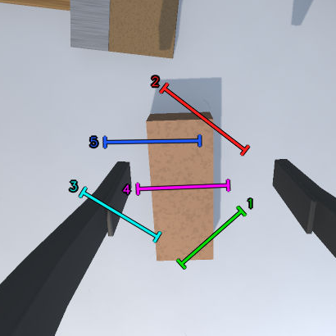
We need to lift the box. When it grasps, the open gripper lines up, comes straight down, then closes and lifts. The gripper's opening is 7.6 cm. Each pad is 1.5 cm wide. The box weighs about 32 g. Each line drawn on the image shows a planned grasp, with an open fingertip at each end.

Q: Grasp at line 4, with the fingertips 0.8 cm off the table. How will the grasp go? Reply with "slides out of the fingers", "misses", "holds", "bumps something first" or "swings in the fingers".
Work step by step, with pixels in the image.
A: Open fingertips: (137, 188) and (228, 185)
Way in: clear.
The fingers overlap it by 1.4 cm from their tips.
Width at the pads: 4.7 cm
Once gripped, the pads press on it head-on.
Weight: about 32 g
Center of mass: (182, 188), 0.1 cm horizontally from the middle of where it's gripped
The pads can hold that.
Answer: holds
